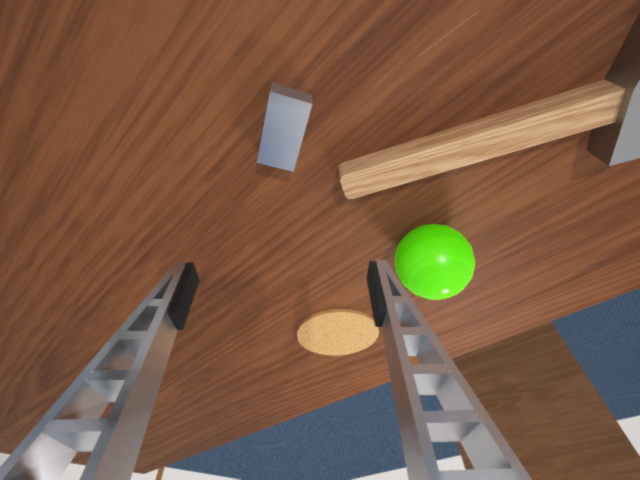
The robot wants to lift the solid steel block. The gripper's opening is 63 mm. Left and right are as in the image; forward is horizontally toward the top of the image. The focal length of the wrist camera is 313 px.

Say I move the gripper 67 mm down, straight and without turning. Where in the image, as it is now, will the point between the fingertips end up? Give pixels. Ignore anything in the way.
[290, 174]

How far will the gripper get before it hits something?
All the way

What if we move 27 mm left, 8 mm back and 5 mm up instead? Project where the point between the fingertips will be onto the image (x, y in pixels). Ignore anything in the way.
[210, 295]

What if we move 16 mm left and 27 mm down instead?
[248, 223]

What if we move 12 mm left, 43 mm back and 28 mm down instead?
[270, 285]

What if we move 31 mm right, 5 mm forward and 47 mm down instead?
[353, 187]

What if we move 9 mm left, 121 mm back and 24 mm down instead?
[285, 362]

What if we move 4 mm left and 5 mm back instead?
[272, 279]

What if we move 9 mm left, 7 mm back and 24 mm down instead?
[267, 239]
